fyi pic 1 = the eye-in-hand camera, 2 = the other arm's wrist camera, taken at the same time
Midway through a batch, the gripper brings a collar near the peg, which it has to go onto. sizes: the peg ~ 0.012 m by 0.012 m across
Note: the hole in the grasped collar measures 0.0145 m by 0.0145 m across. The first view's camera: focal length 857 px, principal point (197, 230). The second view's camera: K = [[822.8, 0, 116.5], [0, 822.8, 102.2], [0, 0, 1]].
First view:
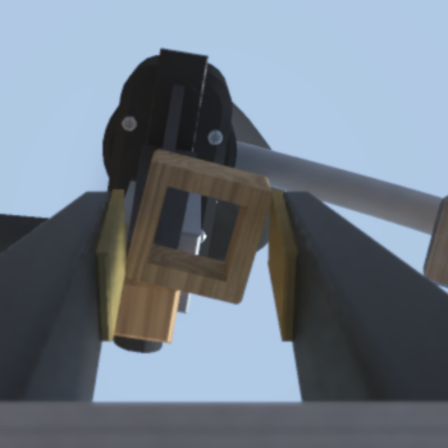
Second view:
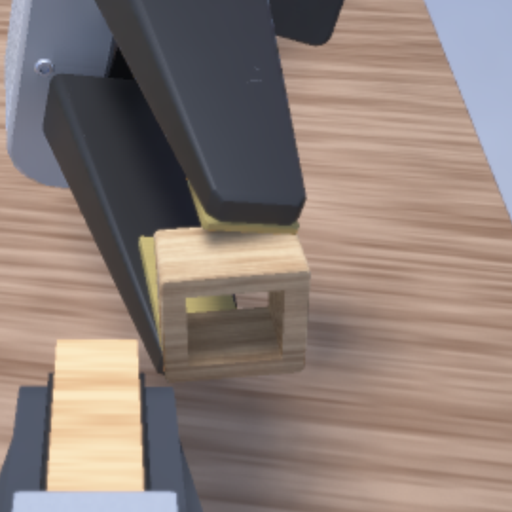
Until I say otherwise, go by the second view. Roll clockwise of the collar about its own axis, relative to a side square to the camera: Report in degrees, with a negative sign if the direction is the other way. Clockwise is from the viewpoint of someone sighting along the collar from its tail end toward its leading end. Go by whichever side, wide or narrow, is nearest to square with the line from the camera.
-9
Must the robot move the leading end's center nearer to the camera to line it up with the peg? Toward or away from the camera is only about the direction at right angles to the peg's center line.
no
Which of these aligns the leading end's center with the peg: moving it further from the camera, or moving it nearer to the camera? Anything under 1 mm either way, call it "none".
further
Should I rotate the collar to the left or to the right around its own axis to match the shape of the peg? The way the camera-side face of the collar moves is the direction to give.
right
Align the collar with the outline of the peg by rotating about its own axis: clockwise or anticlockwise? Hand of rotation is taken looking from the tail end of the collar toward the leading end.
anticlockwise
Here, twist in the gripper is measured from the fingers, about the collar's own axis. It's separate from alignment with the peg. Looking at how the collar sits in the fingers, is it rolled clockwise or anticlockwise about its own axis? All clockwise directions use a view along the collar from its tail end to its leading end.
clockwise
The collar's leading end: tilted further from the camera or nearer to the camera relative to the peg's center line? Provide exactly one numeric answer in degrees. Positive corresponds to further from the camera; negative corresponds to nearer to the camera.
0
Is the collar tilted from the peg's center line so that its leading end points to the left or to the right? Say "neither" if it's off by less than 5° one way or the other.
neither
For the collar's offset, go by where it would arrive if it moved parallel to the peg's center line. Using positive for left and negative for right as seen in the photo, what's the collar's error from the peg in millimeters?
-21.4 mm
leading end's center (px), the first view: (197, 217)
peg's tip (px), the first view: (145, 312)
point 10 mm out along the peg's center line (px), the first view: (142, 332)
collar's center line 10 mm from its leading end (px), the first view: (197, 233)
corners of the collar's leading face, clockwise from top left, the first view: (155, 147), (269, 177), (238, 284), (127, 256)
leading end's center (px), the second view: (235, 329)
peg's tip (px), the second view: (96, 362)
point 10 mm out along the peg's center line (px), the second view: (97, 314)
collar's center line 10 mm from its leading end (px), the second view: (225, 282)
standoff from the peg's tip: 0.5 mm
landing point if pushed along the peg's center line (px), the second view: (235, 331)
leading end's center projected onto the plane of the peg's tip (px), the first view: (197, 216)
